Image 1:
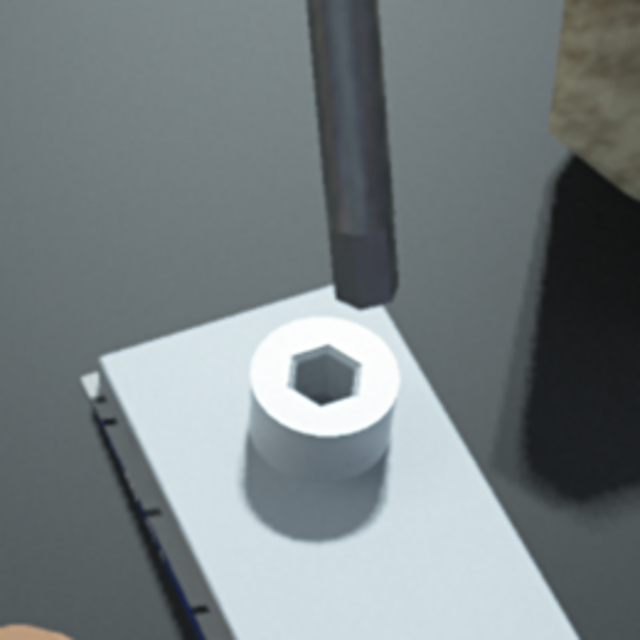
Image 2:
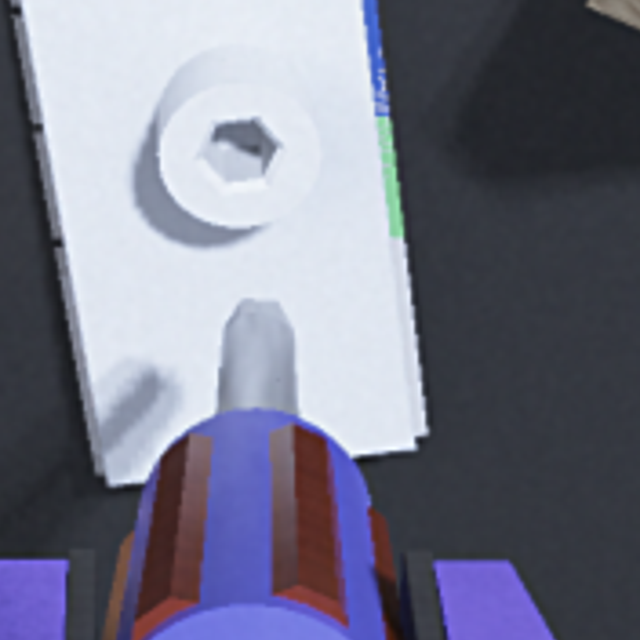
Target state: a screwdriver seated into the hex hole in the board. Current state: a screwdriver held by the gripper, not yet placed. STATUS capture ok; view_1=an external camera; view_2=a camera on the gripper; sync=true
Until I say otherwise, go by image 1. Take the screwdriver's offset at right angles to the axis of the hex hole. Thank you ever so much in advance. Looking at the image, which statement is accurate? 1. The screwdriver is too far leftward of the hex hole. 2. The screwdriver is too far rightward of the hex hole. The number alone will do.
2
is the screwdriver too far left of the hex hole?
no
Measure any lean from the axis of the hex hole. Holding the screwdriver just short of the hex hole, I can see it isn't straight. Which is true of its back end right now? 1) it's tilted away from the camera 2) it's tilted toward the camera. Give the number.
1
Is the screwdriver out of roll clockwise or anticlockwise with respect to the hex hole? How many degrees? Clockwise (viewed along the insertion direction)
Clockwise, 8.7 deg
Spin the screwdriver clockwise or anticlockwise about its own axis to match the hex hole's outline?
Anticlockwise
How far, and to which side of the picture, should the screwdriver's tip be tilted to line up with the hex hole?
9.7° to the left
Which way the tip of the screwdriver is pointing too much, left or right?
It points too much to the right.
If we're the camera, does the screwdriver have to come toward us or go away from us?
away from us
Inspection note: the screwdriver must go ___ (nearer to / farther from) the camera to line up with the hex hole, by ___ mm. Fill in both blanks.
Farther from, 6.6 mm
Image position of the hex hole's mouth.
(324, 375)
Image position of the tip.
(367, 295)
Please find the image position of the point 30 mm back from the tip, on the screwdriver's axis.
(346, 49)
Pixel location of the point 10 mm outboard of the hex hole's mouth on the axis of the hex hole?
(330, 322)
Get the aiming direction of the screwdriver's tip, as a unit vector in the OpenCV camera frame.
[0.14, 0.82, 0.56]
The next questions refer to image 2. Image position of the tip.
(258, 329)
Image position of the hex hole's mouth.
(240, 155)
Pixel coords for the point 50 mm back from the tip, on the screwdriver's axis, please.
(256, 449)
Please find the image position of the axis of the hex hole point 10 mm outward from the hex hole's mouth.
(243, 200)
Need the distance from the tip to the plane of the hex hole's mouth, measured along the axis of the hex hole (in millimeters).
23.4 mm
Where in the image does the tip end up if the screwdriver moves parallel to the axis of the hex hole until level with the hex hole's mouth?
(249, 217)
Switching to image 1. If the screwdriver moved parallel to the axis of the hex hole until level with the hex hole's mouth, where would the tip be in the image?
(351, 423)
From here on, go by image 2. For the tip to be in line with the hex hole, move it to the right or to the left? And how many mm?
Left, 0.5 mm
